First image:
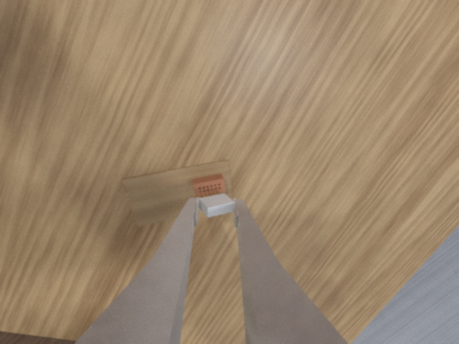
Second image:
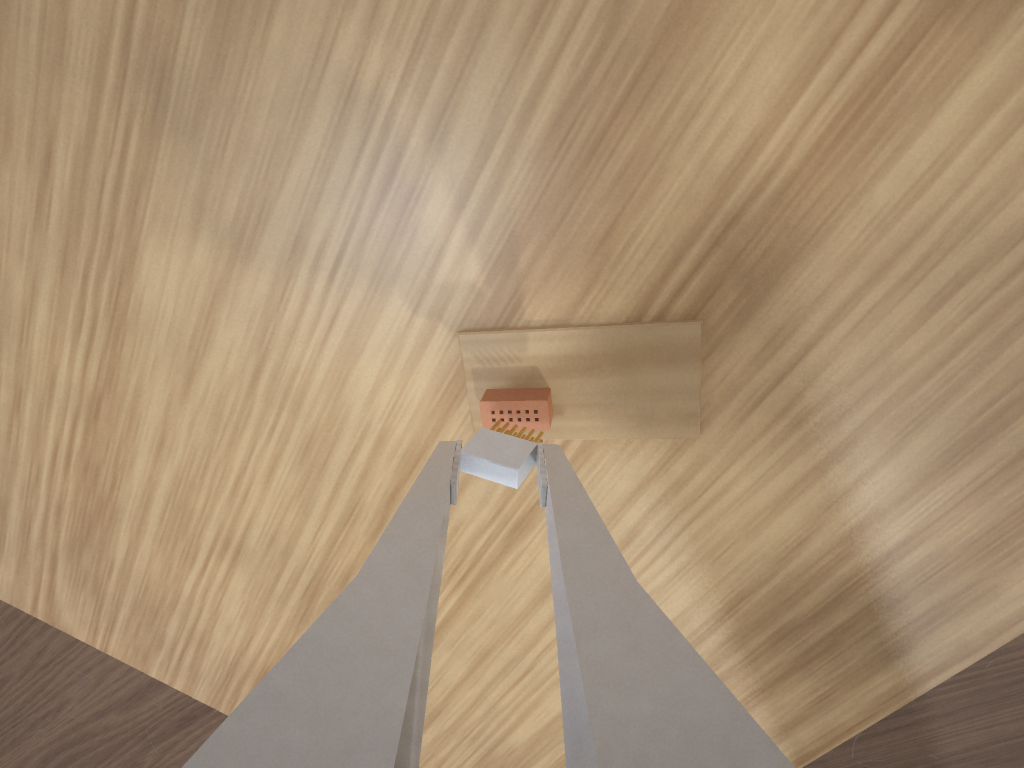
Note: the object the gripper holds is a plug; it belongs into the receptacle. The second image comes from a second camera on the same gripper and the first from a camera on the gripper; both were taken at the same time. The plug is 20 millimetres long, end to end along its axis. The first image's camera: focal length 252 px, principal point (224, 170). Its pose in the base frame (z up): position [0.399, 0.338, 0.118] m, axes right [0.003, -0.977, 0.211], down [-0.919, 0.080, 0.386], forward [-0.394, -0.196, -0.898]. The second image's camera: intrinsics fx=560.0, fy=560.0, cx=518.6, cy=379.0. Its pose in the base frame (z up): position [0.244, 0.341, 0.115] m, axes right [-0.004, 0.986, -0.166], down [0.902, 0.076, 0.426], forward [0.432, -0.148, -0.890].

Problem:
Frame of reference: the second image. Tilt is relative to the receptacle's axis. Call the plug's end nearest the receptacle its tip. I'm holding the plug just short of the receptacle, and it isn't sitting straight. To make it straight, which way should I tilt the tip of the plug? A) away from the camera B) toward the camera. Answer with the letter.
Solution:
A
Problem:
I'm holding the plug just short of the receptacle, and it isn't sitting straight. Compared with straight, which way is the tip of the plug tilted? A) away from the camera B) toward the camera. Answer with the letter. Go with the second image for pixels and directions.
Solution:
B
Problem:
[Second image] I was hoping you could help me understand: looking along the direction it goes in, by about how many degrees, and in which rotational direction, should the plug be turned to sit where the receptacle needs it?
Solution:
9.0° counterclockwise
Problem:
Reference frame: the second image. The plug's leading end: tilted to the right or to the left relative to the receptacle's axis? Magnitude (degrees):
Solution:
13.8° right
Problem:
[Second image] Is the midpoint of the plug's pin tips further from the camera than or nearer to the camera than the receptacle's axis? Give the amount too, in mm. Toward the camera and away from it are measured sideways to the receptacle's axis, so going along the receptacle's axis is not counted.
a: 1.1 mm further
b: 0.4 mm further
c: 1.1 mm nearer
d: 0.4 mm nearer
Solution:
c
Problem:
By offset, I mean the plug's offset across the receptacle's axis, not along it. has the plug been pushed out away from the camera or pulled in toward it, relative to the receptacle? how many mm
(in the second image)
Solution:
pulled in toward the camera, 1.1 mm
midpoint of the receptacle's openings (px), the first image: (209, 188)
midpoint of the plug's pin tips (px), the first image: (206, 195)
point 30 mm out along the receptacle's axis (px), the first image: (218, 213)
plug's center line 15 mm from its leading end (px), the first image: (217, 205)
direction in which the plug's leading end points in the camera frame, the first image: [-0.45, -0.33, 0.83]
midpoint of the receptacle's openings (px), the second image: (514, 416)
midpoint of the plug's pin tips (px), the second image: (520, 430)
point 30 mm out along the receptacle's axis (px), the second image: (493, 476)
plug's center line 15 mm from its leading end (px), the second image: (496, 459)
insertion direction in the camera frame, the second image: [0.17, -0.43, 0.89]
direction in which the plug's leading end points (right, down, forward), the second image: [0.41, -0.42, 0.81]
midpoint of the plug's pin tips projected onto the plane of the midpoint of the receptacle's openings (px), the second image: (525, 416)
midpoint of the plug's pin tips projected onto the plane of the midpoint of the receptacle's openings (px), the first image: (205, 189)
